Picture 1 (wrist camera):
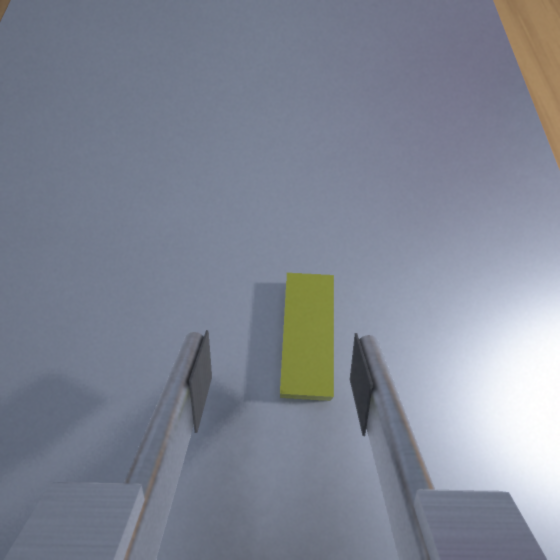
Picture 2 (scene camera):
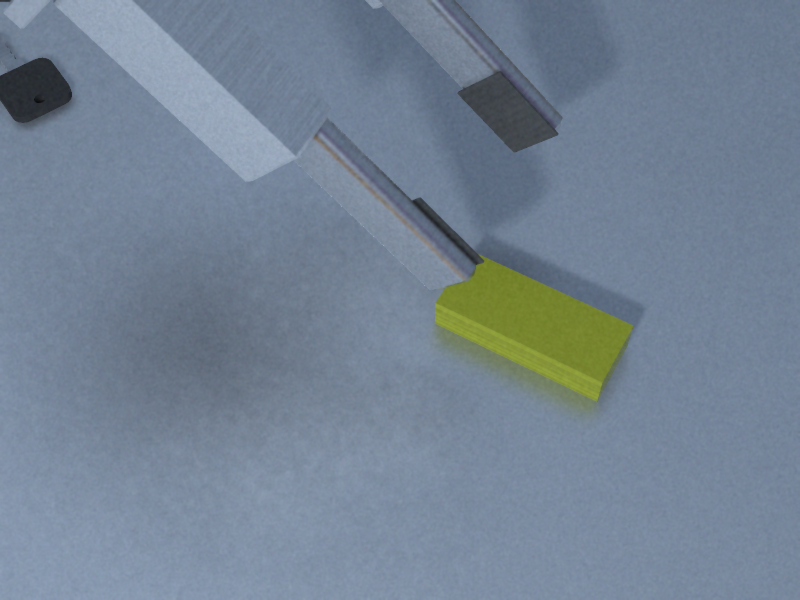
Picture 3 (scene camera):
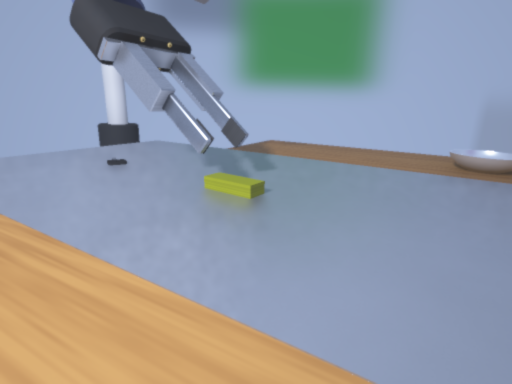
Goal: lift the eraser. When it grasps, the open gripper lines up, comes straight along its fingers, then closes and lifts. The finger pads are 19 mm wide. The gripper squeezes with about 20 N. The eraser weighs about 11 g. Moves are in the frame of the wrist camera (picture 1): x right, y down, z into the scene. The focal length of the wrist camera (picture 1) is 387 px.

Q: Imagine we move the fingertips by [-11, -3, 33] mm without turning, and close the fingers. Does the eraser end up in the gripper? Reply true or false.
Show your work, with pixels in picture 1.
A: Open fingertips: [198, 332] and [311, 334]
Their height above the table: 12 mm
Way in: a finger hits the eraser at [312, 368].
Answer: false
